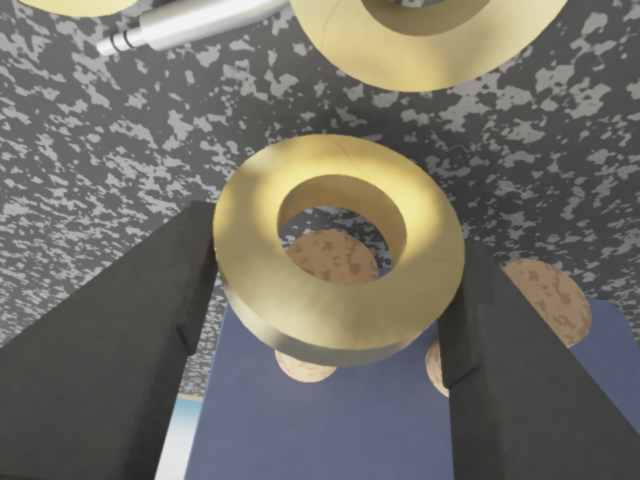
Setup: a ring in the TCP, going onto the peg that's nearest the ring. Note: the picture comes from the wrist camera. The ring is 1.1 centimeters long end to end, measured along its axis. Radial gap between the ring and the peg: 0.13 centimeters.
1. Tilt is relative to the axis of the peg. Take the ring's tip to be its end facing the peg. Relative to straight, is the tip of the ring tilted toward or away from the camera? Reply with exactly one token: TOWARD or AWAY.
AWAY

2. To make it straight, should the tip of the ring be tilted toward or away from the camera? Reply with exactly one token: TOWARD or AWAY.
TOWARD

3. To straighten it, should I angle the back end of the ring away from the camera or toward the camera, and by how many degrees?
Away from the camera, 2.9 degrees

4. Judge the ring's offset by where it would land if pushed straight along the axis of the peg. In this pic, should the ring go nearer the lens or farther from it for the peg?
Farther

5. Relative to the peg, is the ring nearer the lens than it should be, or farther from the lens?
Nearer

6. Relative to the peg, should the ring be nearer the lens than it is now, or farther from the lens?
Farther
